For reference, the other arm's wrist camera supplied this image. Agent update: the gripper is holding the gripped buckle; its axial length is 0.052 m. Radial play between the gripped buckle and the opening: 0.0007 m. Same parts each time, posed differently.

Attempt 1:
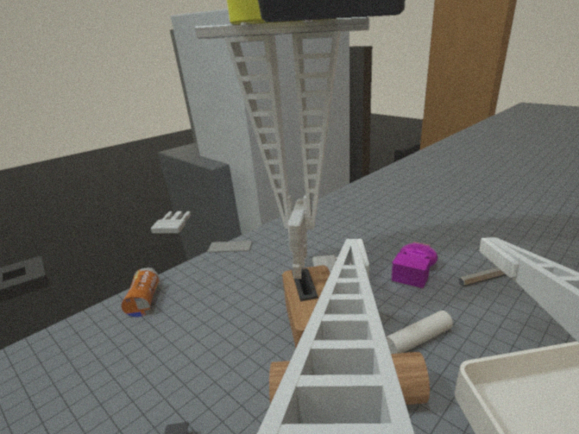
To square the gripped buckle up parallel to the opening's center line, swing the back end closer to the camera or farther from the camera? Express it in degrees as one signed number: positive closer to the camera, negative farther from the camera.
-7
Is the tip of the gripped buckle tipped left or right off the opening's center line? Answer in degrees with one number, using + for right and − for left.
-2
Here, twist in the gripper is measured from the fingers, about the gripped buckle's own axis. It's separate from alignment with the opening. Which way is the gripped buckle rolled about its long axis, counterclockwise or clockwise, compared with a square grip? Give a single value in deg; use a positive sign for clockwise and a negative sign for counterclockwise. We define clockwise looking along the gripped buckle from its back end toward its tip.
0
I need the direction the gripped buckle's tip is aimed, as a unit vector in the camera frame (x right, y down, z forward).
[-0.02, 0.79, 0.61]

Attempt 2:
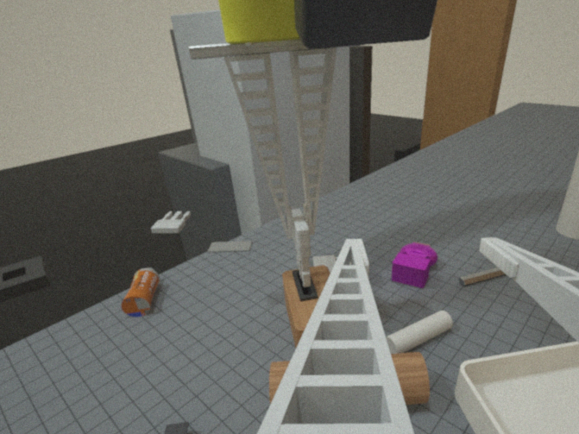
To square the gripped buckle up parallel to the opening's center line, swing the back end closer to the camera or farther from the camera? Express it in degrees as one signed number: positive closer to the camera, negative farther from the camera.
0
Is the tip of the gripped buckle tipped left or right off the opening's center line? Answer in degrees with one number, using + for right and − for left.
0
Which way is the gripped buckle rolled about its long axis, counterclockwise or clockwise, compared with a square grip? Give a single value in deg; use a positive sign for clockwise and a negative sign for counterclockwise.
0
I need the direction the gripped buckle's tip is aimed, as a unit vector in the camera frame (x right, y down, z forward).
[0.04, 0.86, 0.51]

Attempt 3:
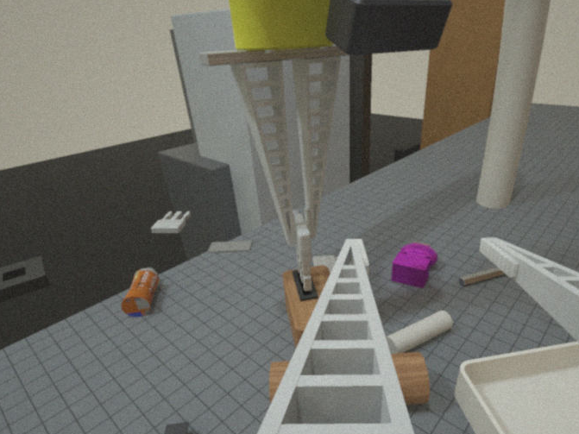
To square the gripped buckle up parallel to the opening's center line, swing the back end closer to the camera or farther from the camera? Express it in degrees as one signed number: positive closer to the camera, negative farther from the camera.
0
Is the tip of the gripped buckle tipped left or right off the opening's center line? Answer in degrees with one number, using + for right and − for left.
0
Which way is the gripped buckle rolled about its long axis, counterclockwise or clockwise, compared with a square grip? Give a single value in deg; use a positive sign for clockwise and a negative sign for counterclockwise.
+19
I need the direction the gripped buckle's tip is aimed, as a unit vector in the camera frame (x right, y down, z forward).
[0.03, 0.86, 0.51]

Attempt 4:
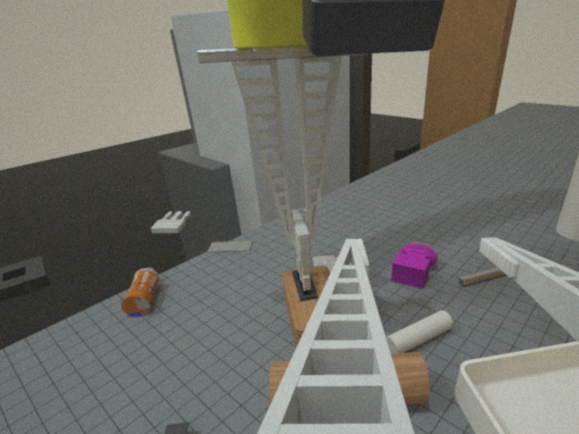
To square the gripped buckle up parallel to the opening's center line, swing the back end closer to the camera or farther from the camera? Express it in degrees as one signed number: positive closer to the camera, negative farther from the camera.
0
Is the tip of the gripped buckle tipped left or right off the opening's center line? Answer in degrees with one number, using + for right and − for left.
0
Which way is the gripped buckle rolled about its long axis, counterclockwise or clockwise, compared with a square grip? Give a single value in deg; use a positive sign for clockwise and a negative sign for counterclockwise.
0
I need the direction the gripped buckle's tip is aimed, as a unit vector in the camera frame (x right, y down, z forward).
[0.03, 0.86, 0.51]

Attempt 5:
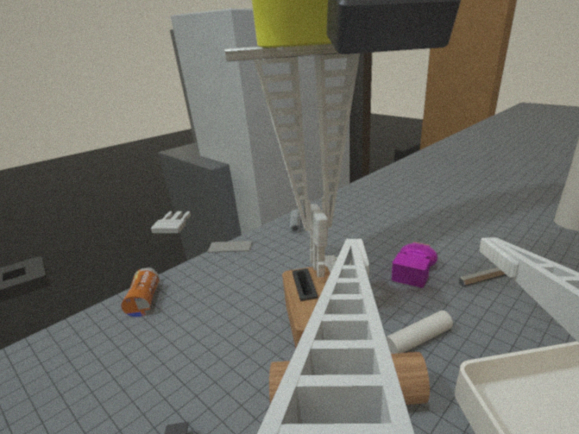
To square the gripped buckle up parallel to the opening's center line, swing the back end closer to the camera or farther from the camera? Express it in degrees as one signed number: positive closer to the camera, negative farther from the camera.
+5
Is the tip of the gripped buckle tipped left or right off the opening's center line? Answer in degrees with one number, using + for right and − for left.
-3
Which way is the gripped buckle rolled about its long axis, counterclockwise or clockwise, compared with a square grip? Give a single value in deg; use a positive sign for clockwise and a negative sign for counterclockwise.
0
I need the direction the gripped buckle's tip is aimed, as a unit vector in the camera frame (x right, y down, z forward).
[-0.02, 0.90, 0.43]

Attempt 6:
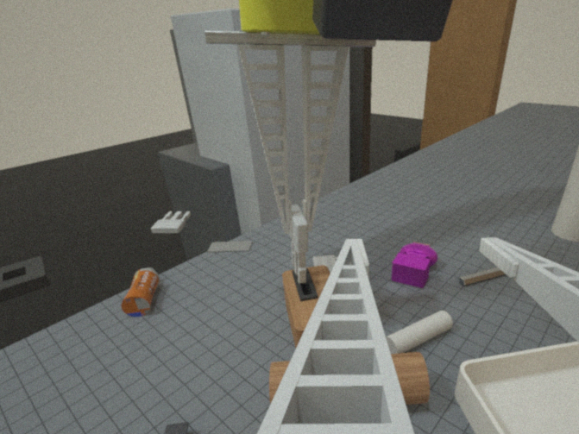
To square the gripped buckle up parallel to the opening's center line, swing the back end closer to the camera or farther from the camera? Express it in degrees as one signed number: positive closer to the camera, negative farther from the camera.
+1
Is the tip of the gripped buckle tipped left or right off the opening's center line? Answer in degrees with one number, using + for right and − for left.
-3
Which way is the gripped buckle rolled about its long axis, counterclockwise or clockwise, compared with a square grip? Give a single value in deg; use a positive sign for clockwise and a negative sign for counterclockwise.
-1
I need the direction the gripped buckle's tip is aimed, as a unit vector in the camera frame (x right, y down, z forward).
[-0.02, 0.87, 0.49]

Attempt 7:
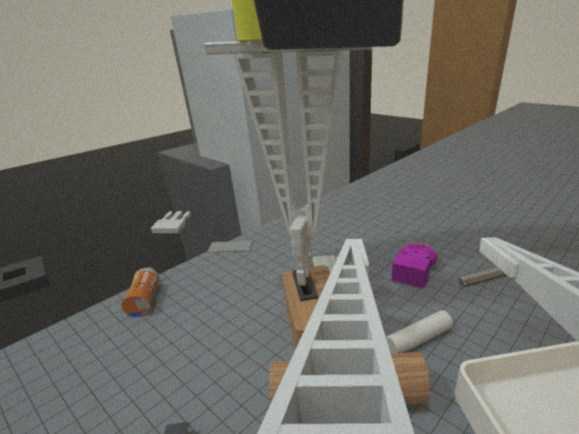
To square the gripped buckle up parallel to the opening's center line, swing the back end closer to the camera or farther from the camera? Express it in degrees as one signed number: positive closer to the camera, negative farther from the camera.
0
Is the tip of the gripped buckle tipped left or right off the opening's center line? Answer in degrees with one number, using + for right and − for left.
0
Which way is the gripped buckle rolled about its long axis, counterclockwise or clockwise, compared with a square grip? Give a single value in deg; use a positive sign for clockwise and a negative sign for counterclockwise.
0
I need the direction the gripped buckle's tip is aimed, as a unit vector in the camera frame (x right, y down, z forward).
[0.03, 0.86, 0.51]

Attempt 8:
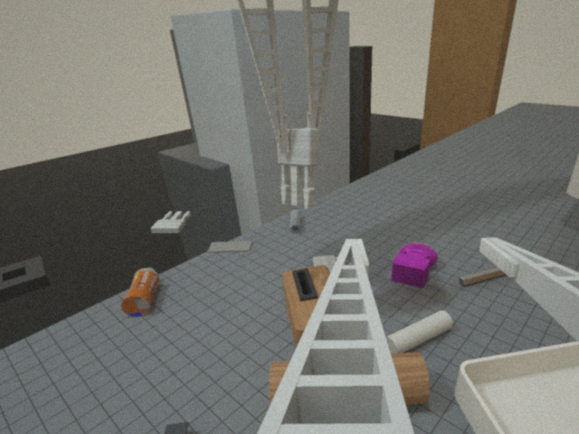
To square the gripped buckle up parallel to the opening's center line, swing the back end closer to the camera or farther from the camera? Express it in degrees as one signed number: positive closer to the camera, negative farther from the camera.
+15
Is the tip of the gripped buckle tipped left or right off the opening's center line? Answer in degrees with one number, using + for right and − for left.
-4
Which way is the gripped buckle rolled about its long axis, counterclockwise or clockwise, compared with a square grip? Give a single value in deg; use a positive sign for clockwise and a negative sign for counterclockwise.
-30
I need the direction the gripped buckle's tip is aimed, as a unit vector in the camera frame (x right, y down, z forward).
[-0.02, 0.96, 0.27]
